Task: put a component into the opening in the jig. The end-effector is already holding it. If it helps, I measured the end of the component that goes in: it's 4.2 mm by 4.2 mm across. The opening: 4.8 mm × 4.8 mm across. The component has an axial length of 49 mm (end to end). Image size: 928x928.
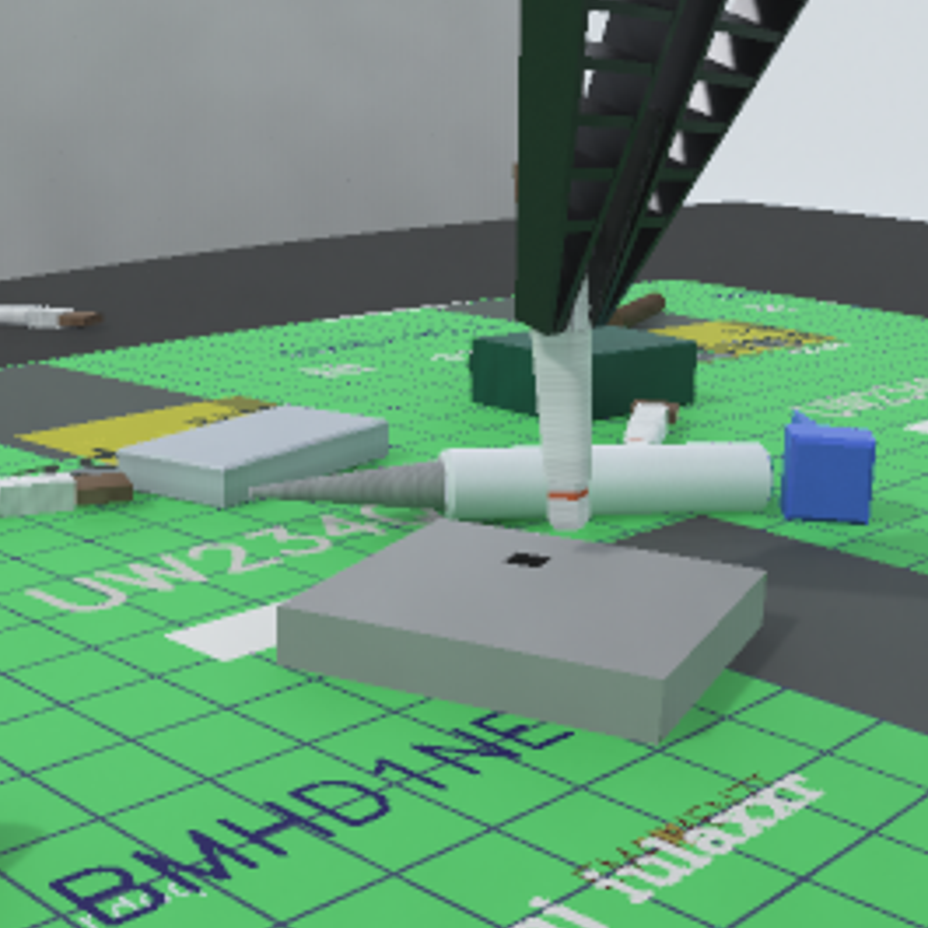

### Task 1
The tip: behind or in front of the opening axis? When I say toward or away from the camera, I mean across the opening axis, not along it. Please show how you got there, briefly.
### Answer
Tip at (569, 528), opening at (527, 560)
Gap along the axis ≈ 3.4 mm
Pushed straight in, it lands at (568, 552)
Its miss has a component of 9.8 px away from the viewer
Scale that way ≈ 2.15 px/mm
Offset = 9.8 / 2.15 = 4.6 mm
Answer: behind

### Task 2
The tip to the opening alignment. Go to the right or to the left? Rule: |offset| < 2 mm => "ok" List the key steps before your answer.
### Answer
Tip at (569, 528), opening at (527, 560)
Gap along the axis ≈ 3.4 mm
Pushed straight in, it lands at (568, 552)
Its miss has a component of 40.6 px to the right
Scale that way ≈ 7.42 px/mm
Offset = 40.6 / 7.42 = 5.5 mm
Answer: left

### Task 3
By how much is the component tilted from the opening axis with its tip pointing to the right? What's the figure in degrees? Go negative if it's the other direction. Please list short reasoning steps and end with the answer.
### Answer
Tip at (569, 528)
20 mm back along its center line: (563, 380)
If it were straight, that would be at (575, 382)
The difference has a component of 12.0 px to the left
At about 7.55 px/mm, that's 12.0 / 7.55 = 1.6 mm
Its tail end leans asin(1.6 / 20) = 5° that way, so its tip points to the right
Answer: 5
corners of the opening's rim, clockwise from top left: (504, 561), (518, 552), (550, 558), (537, 567)
